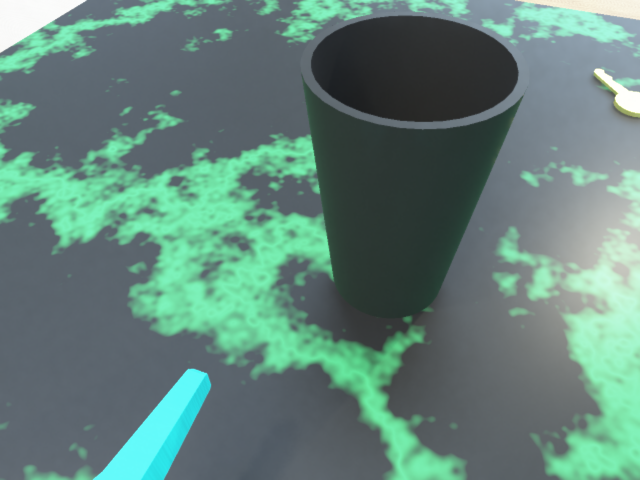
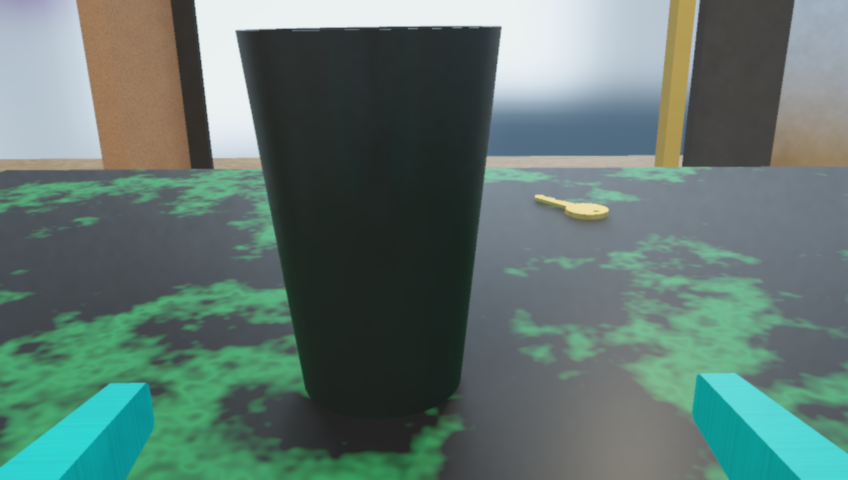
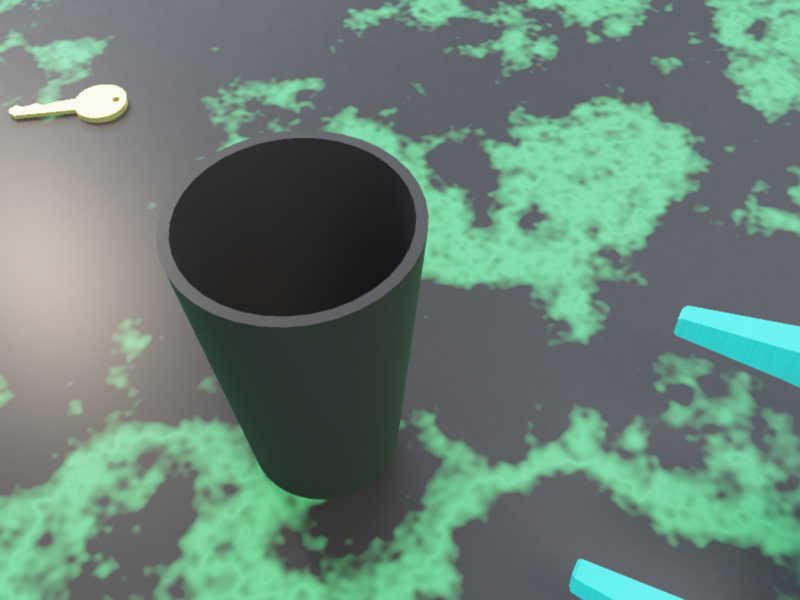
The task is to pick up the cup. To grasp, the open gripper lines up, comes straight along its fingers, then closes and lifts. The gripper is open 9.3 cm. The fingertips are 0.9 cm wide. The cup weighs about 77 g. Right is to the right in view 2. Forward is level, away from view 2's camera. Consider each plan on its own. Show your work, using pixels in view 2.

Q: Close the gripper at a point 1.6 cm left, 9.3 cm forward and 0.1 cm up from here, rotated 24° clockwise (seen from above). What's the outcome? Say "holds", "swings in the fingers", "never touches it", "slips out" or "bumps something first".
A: Open fingertips: (246, 216) and (521, 249)
Their height above the table: 5.5 cm
Way in: clear.
The fingers overlap it by 2.3 cm from their tips.
Width at the pads: 6.0 cm
Once gripped, the pads press on it about 20° from head-on.
Weight: about 77 g
Center of mass: (377, 221)
The pads can hold that.
Answer: holds

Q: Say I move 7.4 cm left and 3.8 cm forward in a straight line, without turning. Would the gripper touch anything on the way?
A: Path of the gripper's tip: (423, 398) to (93, 312)
Height above the table: 5.4 cm to 5.4 cm
Nothing is in the way.
Answer: No

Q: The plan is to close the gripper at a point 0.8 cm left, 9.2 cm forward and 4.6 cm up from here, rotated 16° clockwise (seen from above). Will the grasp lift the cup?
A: Open fingertips: (243, 78) and (560, 81)
Their height above the table: 10.0 cm
Way in: clear.
The fingers overlap it by 2.7 cm from their tips.
Width at the pads: 6.9 cm
Once gripped, the pads press on it about 20° from head-on.
Weight: about 77 g
Center of mass: (377, 221)
The pads can hold that.
Answer: Yes.

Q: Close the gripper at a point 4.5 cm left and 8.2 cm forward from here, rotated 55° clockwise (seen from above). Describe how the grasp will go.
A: Open fingertips: (212, 214) and (348, 300)
Their height above the table: 5.4 cm
Way in: clear.
Between the pads: nothing. They close 0.5 cm short of it.
Answer: The fingers miss it, and close on air.

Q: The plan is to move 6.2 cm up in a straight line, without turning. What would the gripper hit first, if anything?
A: Path of the gripper's tip: (423, 398) to (417, 19)
Height above the table: 5.4 cm to 11.6 cm
Nothing is in the way.
Answer: Nothing
